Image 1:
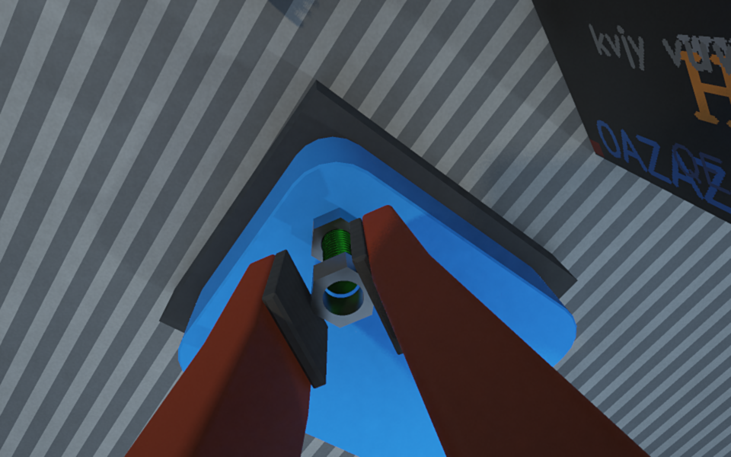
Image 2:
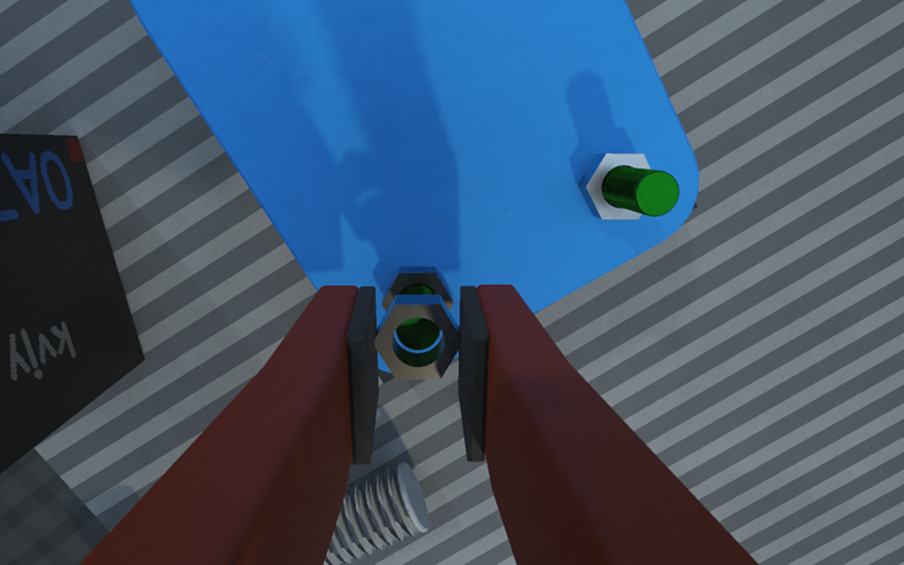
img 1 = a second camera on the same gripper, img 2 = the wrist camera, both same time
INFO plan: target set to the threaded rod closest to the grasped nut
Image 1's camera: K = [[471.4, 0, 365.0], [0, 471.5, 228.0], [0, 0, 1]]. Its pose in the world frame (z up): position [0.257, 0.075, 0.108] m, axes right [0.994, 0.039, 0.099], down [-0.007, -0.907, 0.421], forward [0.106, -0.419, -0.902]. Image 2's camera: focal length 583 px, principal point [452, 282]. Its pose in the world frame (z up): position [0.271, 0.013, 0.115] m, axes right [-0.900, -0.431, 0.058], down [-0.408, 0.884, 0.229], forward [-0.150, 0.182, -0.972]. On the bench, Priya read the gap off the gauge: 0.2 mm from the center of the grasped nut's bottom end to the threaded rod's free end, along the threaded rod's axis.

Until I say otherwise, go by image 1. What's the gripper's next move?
It's lined up and straight, so guide it straight on.
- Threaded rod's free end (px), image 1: [341, 280]
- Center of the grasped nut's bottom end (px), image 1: [341, 281]
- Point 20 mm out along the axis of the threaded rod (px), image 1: [350, 363]
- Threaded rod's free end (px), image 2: [417, 329]
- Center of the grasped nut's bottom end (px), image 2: [418, 329]
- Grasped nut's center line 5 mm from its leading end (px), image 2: [418, 342]
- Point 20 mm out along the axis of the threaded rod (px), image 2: [418, 393]
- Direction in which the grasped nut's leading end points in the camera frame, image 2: [-0.06, -0.23, 0.97]
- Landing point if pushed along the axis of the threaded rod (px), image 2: [418, 329]
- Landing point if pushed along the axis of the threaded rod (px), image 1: [341, 280]
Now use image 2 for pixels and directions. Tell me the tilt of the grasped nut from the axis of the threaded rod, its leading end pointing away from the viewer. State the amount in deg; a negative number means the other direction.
0
